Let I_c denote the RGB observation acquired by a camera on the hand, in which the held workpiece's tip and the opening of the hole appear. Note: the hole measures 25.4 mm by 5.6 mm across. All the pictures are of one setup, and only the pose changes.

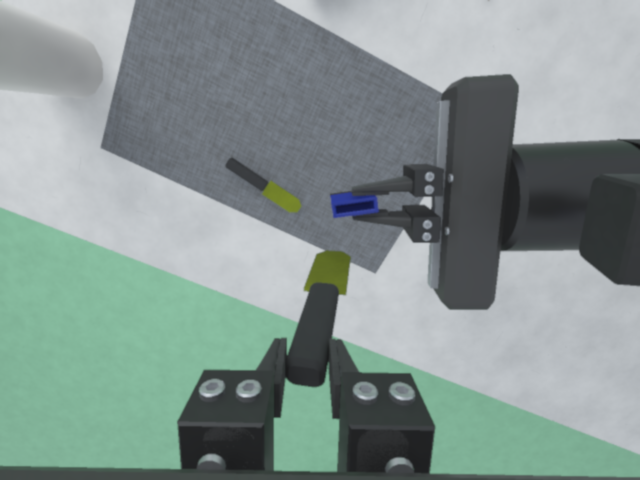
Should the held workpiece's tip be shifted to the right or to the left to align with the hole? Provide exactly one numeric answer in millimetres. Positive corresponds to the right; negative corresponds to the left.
20
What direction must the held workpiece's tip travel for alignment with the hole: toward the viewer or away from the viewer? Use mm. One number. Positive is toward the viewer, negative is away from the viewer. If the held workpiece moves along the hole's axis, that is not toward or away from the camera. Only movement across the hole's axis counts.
22
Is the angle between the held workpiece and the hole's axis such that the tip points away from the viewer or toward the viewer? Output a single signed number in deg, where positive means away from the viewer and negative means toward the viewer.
-1.9
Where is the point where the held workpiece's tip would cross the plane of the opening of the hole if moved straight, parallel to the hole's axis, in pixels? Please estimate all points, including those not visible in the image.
(333, 245)

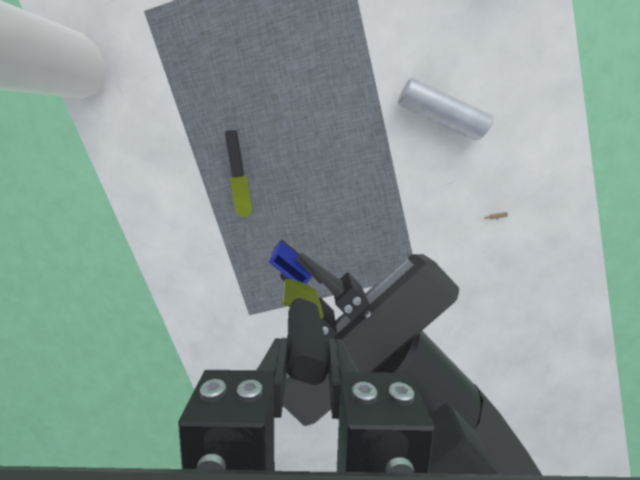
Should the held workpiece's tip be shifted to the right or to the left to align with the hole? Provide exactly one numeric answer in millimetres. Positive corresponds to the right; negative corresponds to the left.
-7
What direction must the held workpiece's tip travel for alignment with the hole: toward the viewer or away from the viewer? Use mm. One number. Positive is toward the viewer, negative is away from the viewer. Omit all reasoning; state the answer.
6
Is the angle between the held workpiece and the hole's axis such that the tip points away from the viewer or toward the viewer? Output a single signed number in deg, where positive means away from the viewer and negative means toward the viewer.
4.3
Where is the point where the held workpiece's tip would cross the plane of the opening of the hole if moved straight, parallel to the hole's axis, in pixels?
(300, 279)

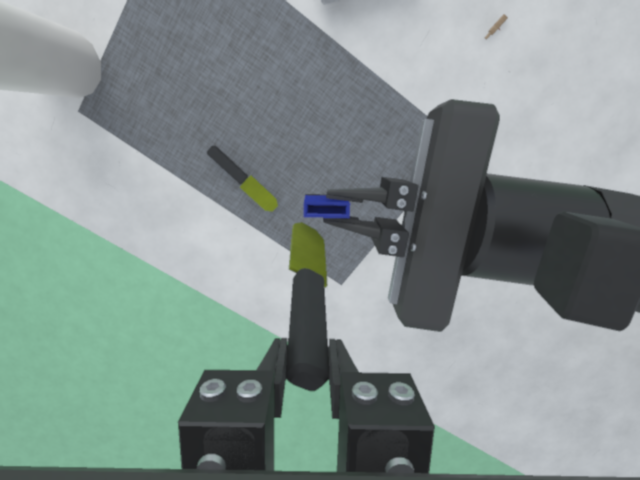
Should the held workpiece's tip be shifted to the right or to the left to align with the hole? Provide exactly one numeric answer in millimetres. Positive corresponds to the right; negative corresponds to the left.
12
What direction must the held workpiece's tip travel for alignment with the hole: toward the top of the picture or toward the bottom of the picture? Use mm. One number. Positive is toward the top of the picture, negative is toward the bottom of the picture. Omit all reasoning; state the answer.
9
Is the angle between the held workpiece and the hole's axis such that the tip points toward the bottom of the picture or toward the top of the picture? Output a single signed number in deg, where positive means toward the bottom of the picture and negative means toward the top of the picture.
-16.6
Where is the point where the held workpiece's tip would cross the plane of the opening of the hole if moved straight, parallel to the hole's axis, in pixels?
(308, 223)

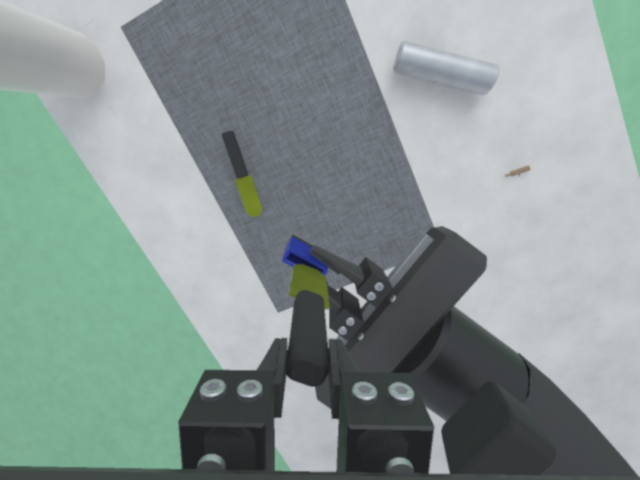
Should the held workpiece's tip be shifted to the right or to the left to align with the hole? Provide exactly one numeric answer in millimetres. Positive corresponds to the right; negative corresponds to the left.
-3
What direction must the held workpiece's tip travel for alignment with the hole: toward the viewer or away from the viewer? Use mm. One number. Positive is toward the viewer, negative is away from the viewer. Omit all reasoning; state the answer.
1
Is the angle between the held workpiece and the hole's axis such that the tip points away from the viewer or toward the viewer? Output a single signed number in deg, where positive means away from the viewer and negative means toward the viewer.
0.0
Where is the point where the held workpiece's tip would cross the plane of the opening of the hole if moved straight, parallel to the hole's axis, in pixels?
(309, 267)

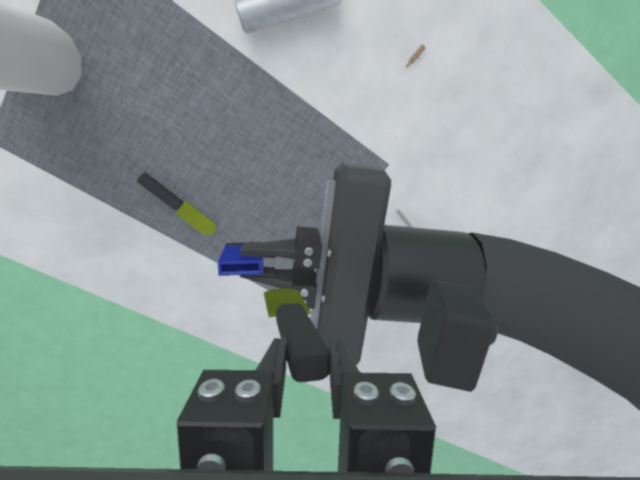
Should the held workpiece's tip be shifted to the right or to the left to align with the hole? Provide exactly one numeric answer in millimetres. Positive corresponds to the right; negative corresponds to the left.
-27
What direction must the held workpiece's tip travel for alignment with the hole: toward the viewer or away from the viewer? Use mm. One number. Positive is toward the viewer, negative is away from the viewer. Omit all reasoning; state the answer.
7
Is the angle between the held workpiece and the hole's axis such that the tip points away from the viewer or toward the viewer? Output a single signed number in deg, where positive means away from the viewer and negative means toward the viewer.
13.7
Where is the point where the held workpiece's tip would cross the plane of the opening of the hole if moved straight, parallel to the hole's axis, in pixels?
(279, 280)
